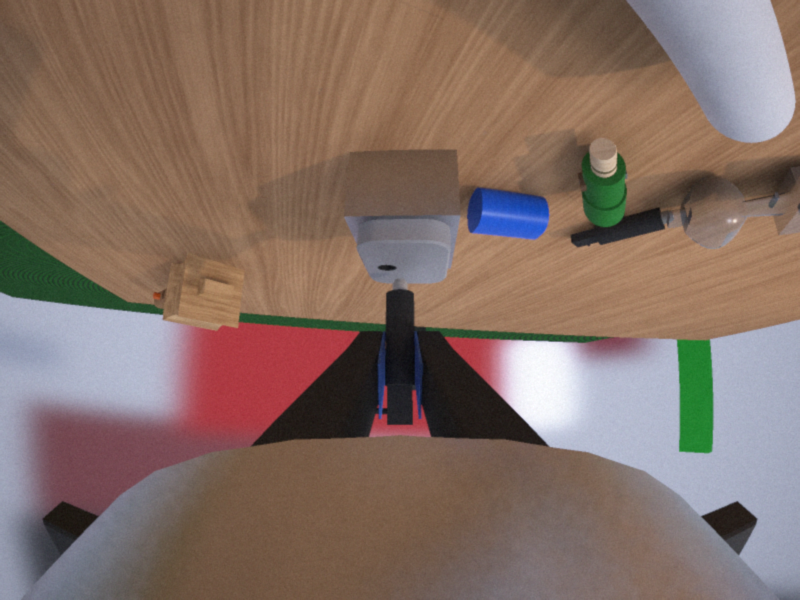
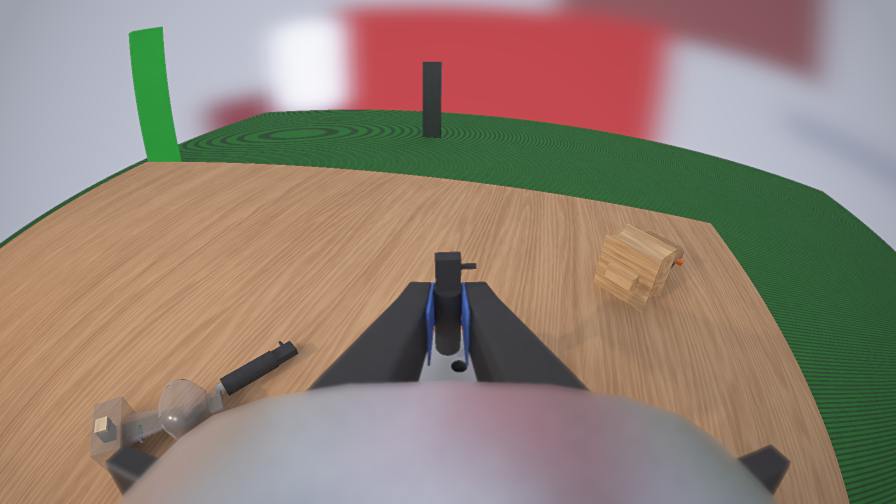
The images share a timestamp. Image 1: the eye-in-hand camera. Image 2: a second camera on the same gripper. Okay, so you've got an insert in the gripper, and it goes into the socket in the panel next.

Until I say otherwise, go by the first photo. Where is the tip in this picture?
(400, 280)

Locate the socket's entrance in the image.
(387, 267)

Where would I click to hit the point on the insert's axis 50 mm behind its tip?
(400, 403)

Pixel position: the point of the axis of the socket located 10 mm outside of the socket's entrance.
(386, 291)

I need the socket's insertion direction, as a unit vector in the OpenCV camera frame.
[0.02, -0.97, 0.23]

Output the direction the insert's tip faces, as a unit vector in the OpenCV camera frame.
[0.00, -0.94, 0.34]

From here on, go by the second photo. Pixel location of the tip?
(447, 353)

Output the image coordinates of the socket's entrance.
(459, 366)

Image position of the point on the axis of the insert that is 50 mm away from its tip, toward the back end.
(447, 273)

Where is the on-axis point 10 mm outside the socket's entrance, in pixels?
(460, 351)

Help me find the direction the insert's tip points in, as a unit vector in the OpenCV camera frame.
[0.00, 0.79, 0.61]

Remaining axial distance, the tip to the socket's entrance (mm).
4 mm

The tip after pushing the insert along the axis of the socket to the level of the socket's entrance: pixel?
(447, 358)

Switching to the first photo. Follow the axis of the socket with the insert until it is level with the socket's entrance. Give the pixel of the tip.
(400, 271)

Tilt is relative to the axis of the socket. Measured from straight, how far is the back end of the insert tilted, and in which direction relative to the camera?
6.2°, toward the camera

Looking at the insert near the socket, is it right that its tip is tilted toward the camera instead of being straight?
No

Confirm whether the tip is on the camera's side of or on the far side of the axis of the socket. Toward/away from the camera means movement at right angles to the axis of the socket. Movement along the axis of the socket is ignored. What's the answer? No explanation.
far side

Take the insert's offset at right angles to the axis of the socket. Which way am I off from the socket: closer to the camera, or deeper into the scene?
Deeper into the scene.

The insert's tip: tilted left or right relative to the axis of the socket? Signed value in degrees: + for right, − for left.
-1.0

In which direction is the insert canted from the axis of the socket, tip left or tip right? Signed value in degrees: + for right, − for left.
-1.0
